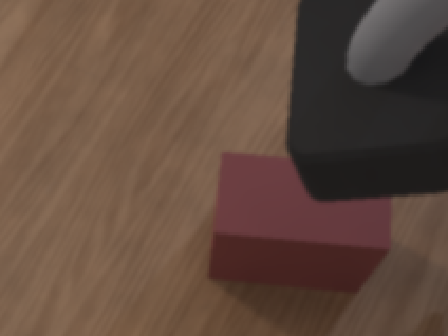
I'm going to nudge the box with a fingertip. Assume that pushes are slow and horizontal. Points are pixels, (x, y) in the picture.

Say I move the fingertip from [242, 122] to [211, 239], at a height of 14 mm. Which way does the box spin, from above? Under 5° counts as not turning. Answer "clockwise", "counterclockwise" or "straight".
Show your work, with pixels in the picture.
In the picture, it goes mostly down.
The center of mass is at [294, 227]. Projected to the push's height, it's at [290, 236].
The push's line passes left of the center of mass.
Pushing down, left of the center of mass, turns it counterclockwise.
Answer: counterclockwise
